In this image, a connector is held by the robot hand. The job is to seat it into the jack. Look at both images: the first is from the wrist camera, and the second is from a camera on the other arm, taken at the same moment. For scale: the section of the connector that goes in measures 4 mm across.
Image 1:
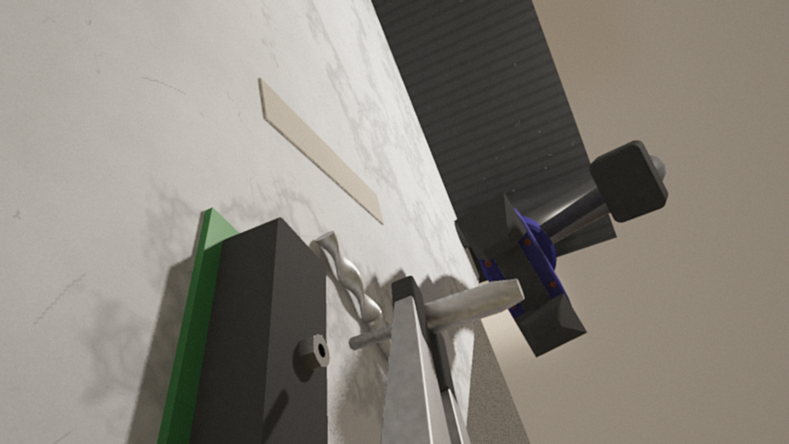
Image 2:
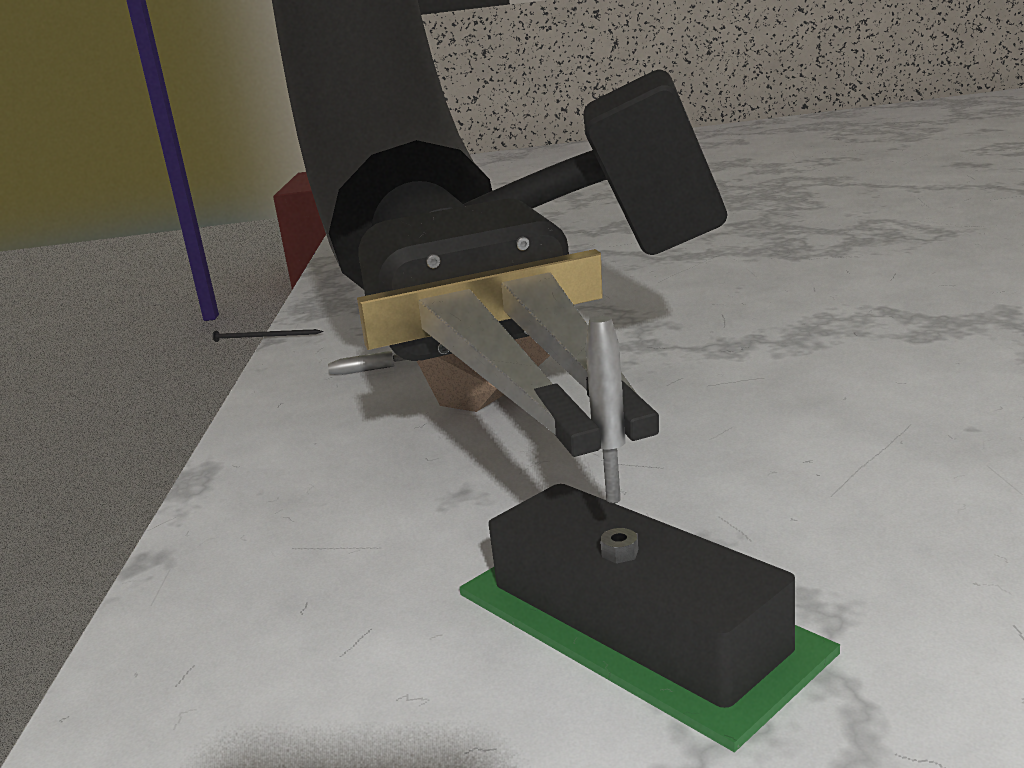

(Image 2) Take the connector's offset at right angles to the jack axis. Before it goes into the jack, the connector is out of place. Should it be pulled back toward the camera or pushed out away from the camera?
Pulled back

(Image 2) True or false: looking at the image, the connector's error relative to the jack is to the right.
False

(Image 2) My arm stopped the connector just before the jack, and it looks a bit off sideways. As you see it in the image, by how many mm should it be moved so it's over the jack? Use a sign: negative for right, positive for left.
-1 mm
